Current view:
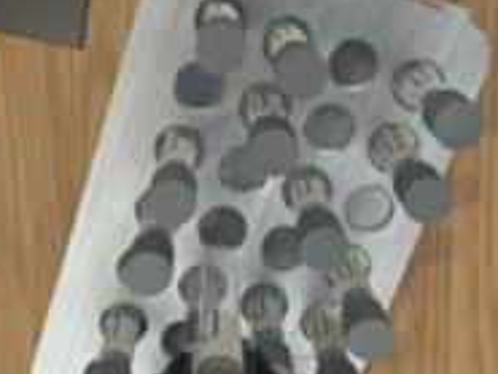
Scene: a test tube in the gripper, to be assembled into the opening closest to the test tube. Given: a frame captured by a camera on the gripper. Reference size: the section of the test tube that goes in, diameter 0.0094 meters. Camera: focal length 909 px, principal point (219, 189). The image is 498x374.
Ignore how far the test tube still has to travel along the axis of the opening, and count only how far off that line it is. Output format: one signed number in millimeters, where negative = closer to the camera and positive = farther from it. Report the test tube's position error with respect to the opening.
-1.5
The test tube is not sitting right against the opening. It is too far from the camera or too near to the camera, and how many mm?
Too near to the camera, by 1.5 mm.
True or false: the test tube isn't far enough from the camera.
True
